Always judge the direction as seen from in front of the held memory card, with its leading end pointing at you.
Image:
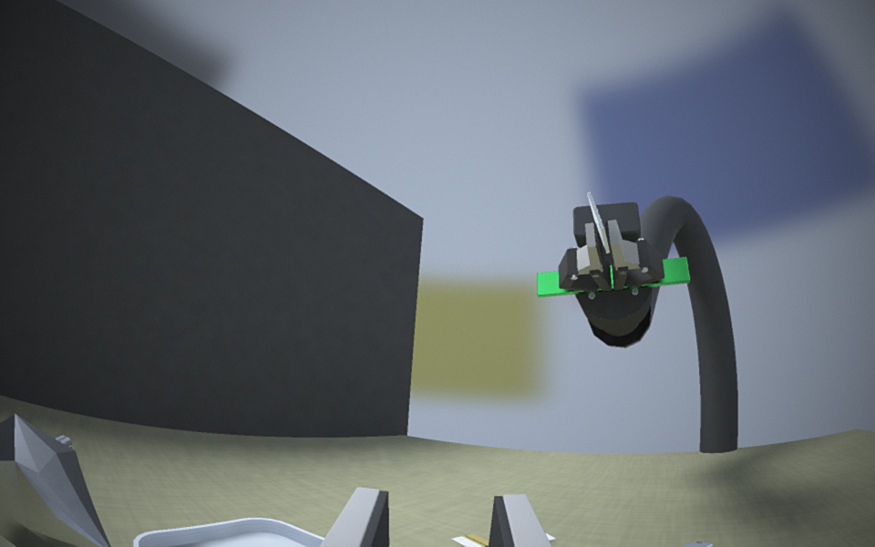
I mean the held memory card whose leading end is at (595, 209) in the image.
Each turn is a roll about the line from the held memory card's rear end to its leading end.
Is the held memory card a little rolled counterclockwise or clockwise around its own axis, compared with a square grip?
Counterclockwise
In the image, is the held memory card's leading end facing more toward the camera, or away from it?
Toward
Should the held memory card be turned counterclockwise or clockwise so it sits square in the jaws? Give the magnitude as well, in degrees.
12.7° clockwise
